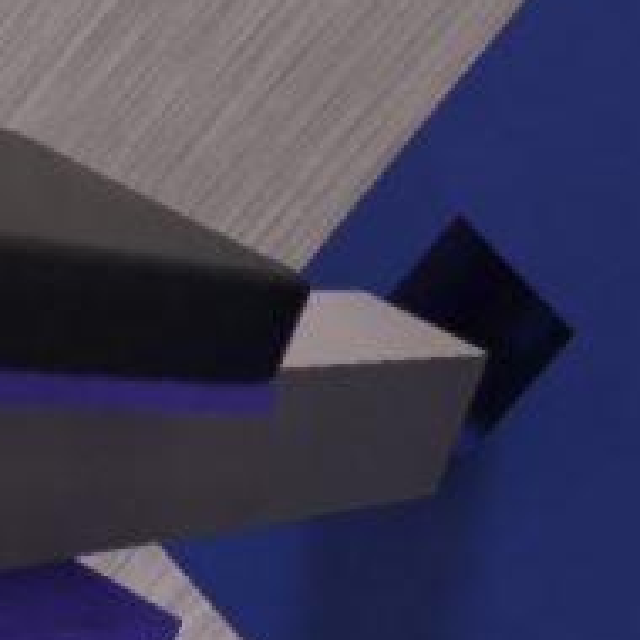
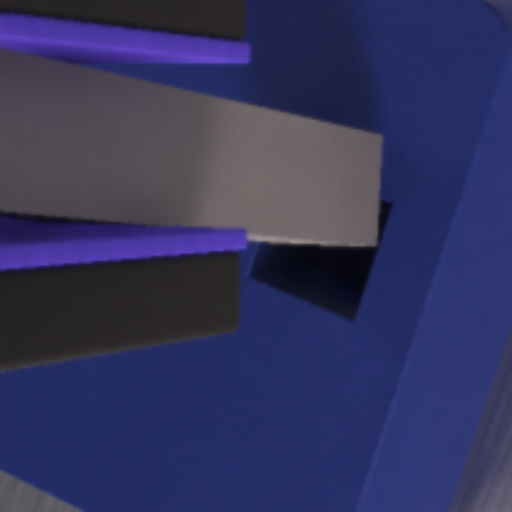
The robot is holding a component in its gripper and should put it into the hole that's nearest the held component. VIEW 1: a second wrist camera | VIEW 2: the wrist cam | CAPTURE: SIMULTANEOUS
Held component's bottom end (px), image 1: (398, 392)
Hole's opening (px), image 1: (460, 338)
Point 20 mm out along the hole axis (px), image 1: (324, 318)
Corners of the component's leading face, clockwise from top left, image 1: (362, 290), (489, 353), (434, 494), (310, 429)
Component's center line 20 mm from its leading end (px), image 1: (249, 406)
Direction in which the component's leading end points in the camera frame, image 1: [0.42, -0.07, 0.90]
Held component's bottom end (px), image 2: (329, 189)
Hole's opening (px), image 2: (318, 240)
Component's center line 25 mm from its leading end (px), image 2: (199, 169)
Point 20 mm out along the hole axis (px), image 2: (220, 250)
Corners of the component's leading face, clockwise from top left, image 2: (283, 133), (382, 135), (376, 246), (277, 242)
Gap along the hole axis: 1.8 mm
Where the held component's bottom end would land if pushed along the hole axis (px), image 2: (337, 189)
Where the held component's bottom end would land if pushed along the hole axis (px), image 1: (410, 393)
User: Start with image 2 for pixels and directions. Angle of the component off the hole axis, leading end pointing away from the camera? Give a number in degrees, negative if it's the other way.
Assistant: 0
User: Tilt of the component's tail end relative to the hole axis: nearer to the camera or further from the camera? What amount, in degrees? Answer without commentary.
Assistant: 0 degrees
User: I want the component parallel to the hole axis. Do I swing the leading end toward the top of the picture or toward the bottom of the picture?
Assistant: Up
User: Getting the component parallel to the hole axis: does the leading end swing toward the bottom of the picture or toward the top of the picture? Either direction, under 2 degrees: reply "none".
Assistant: Up
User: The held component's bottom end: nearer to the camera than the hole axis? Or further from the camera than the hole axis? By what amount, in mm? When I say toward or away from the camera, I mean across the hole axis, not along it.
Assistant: Nearer, 2.5 mm
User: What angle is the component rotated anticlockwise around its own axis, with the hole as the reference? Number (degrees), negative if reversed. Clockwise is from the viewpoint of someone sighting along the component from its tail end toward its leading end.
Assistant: 19
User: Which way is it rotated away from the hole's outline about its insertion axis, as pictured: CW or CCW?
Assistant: CCW
